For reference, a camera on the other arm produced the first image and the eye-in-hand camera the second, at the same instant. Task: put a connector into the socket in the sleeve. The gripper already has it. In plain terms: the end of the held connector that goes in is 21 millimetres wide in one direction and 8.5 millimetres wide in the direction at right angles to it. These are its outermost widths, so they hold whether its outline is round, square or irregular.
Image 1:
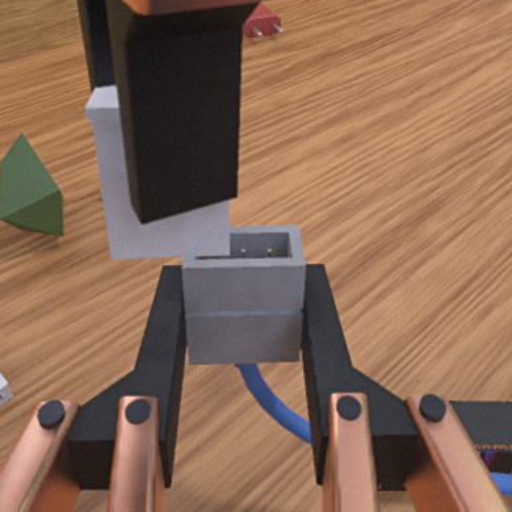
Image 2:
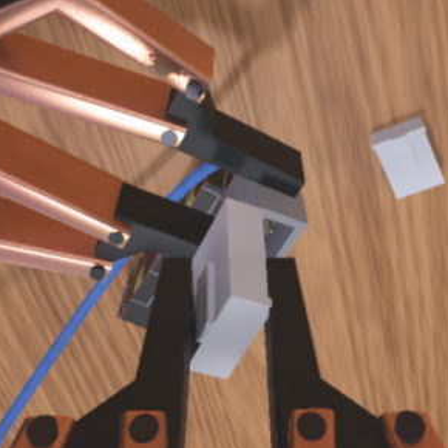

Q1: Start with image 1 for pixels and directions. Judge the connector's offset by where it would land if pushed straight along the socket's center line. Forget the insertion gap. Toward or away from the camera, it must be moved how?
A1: Away from the camera

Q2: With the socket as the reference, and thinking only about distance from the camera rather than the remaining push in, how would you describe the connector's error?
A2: Closer to the camera than the target

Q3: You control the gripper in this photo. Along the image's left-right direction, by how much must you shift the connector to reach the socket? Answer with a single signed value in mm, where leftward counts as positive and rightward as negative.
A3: -14.4 mm

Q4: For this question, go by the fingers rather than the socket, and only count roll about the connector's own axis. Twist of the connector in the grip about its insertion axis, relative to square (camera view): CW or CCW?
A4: CW

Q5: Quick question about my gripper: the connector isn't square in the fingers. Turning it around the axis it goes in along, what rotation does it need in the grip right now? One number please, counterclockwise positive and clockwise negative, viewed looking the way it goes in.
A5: 23°
